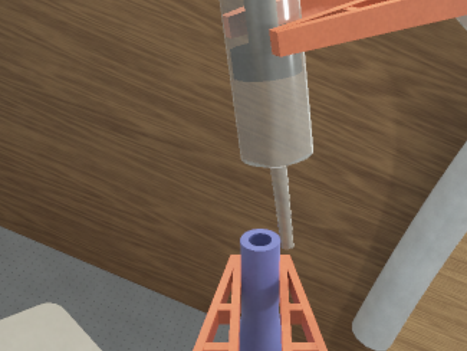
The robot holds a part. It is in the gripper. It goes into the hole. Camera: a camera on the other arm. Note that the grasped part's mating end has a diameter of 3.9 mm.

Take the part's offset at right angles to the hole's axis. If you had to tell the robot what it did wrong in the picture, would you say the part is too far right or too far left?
I'd say it's too far right.
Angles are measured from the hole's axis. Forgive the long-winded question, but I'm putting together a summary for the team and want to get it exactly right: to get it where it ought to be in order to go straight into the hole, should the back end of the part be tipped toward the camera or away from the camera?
Toward
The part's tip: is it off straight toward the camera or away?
Toward, by 4°.
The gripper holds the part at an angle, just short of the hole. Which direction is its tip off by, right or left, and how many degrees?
Right, 7 degrees
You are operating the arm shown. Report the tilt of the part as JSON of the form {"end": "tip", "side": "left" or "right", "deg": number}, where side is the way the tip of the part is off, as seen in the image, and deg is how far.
{"end": "tip", "side": "right", "deg": 7}
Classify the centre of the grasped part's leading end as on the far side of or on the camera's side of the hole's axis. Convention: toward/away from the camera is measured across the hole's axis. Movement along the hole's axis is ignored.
camera's side
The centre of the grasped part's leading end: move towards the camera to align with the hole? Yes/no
no
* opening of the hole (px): (260, 239)
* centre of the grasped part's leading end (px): (287, 246)
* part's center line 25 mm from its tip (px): (276, 150)
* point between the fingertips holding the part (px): (248, 34)
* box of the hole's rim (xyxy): [248, 233, 271, 246]
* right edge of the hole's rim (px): (271, 239)
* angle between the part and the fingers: 85°
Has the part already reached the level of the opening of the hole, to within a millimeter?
yes
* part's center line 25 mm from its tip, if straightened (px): (289, 152)
